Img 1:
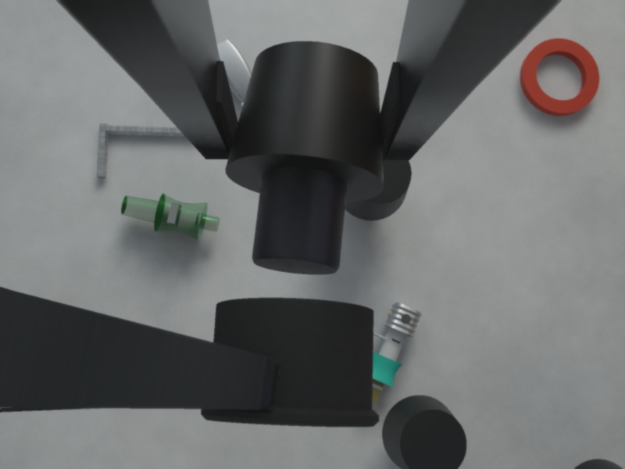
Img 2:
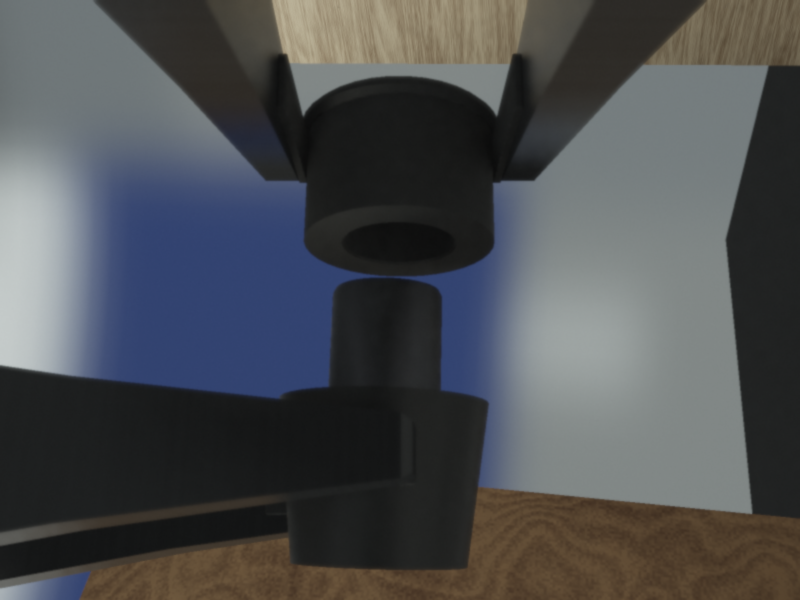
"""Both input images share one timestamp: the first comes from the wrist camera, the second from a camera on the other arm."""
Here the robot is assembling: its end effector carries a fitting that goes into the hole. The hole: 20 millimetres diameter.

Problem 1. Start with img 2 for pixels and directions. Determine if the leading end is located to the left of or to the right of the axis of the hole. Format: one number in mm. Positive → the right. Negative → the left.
-2

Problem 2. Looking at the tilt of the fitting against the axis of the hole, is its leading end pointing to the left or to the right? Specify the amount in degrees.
1° right

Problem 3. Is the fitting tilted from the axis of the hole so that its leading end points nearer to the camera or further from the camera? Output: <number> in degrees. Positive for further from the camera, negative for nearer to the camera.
-4

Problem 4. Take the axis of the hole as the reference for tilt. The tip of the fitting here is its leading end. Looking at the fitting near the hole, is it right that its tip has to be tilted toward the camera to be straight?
No
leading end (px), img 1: [295, 267]
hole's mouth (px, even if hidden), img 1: [295, 309]
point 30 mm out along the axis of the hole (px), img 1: [301, 179]
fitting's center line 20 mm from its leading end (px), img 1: [304, 180]
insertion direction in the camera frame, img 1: [-0.04, 0.97, -0.24]
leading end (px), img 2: [387, 291]
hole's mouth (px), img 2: [399, 244]
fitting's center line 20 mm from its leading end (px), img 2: [384, 403]
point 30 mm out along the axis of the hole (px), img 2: [397, 407]
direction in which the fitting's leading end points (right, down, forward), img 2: [0.03, -0.97, 0.25]
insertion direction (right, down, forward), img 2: [0.01, -0.95, 0.31]
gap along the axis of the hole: 9 mm
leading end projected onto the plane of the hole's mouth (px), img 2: [388, 244]
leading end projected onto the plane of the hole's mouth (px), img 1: [293, 308]
